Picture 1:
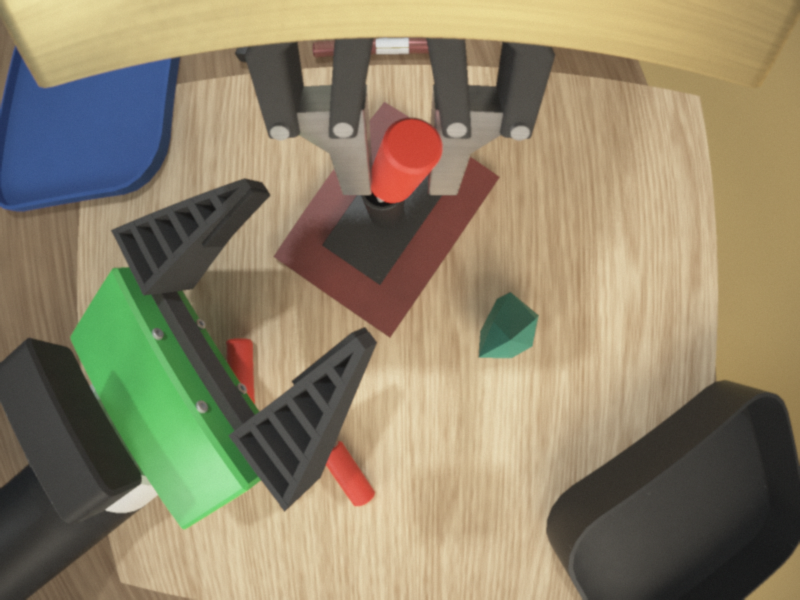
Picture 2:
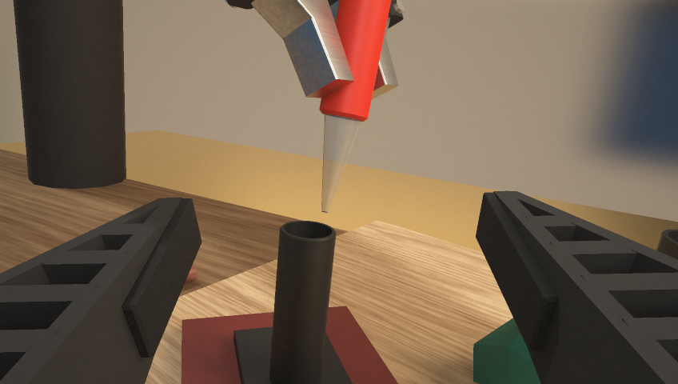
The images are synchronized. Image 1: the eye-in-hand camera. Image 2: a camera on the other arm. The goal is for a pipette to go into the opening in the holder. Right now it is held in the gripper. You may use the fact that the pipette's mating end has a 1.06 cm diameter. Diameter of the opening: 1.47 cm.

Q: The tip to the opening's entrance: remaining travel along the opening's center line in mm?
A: 7.2 mm

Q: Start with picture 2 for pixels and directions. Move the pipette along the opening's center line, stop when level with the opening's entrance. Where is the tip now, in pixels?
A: (322, 235)

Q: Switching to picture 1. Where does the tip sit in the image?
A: (380, 199)

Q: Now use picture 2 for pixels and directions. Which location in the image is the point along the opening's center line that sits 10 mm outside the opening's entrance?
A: (311, 197)

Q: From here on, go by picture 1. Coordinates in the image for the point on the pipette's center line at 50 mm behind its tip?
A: (404, 159)

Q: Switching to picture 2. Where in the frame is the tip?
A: (324, 211)

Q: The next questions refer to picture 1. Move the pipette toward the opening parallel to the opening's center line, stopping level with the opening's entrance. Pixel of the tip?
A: (381, 202)

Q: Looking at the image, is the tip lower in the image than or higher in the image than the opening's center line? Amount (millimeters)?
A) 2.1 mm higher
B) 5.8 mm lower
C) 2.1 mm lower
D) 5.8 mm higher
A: B

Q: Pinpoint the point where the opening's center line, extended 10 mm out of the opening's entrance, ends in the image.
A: (381, 181)

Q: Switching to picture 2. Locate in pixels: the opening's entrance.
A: (308, 229)

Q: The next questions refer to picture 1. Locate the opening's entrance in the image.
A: (382, 187)

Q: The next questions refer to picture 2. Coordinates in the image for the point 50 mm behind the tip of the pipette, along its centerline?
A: (358, 37)
